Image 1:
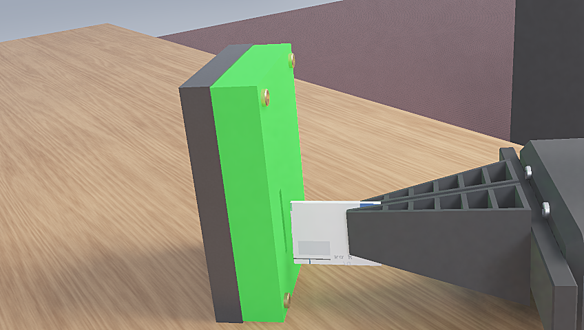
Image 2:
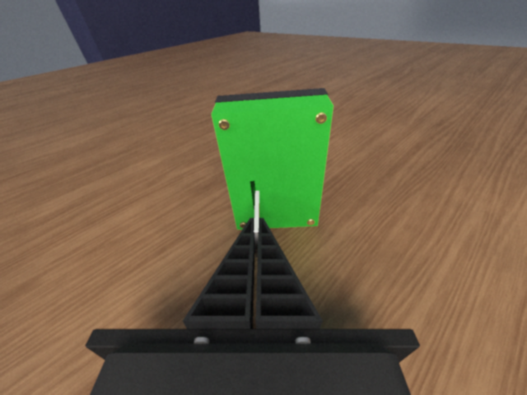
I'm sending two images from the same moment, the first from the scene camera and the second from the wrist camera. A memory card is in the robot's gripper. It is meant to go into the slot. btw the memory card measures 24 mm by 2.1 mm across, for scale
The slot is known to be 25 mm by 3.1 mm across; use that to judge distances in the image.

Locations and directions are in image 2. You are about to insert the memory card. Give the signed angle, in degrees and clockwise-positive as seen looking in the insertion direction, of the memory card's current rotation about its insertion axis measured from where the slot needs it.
+4°

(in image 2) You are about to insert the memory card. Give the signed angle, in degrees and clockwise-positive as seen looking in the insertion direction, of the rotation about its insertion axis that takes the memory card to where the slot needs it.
-4°

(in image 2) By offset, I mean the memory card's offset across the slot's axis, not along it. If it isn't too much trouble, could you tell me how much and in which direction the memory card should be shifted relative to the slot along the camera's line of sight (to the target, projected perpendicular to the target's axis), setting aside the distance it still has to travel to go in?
5 mm toward the camera

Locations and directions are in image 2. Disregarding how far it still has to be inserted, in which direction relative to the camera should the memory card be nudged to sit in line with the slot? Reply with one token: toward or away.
toward
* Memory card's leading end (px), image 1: (292, 232)
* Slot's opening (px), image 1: (283, 221)
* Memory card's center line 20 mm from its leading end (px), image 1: (347, 233)
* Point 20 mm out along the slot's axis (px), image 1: (339, 221)
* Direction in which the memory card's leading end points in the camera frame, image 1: [-0.98, 0.00, 0.19]
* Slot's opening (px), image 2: (254, 196)
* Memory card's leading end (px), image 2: (257, 204)
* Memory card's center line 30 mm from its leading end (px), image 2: (256, 242)
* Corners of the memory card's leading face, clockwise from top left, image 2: (255, 190), (258, 190), (259, 217), (256, 217)
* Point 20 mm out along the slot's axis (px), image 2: (253, 219)
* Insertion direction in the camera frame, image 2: [0.00, -0.67, 0.74]
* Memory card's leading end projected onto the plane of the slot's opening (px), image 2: (257, 202)
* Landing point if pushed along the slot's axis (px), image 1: (285, 232)

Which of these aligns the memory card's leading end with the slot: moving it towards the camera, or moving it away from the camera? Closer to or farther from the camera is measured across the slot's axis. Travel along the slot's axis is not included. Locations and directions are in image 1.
Towards

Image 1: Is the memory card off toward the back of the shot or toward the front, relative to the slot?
Toward the back
